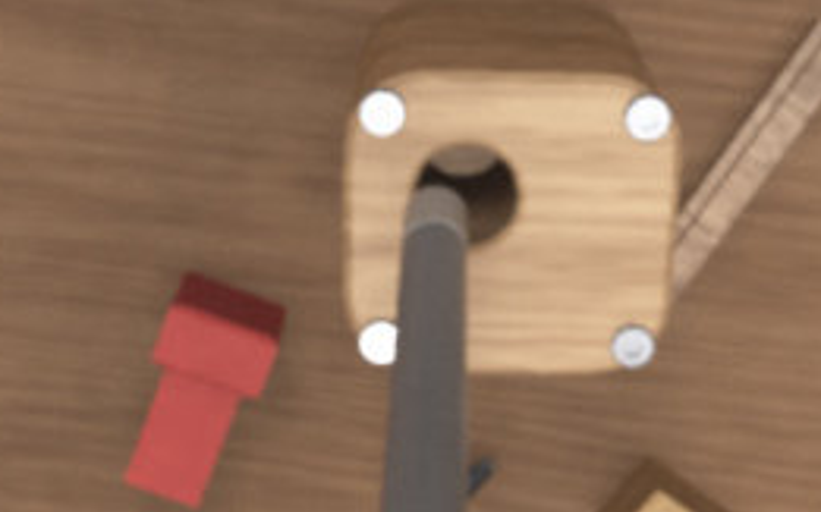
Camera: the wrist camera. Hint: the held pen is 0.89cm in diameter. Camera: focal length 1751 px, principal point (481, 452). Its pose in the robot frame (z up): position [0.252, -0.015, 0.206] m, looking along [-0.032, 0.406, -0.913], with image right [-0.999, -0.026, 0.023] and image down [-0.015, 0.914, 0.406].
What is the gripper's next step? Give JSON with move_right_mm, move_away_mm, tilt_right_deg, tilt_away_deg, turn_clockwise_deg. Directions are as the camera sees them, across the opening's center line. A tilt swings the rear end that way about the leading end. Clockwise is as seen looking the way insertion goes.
{"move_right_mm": 4.5, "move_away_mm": -0.5, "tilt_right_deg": 1, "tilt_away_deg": -6, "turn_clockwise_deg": 0}

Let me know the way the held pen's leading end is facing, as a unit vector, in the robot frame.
[-0.01, -0.11, -0.99]

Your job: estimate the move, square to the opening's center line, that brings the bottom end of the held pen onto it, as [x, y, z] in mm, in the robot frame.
[-4.4, -0.7, 0.0]

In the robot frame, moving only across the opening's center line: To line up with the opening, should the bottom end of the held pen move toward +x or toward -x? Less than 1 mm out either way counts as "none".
-x

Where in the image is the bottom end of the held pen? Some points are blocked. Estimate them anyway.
(435, 213)

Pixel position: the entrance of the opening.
(466, 197)

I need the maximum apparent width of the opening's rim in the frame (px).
104

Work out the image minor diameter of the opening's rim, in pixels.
101

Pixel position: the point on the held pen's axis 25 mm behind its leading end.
(432, 288)

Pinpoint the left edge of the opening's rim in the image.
(414, 198)

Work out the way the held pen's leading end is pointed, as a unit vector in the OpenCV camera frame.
[-0.01, -0.50, 0.86]

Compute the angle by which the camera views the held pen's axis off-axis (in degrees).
22

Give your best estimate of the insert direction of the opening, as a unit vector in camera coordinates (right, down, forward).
[-0.02, -0.41, 0.91]

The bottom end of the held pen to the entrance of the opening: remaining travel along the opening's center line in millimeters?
6.2 mm

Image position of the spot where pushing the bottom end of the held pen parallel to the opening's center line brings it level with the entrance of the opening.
(435, 201)
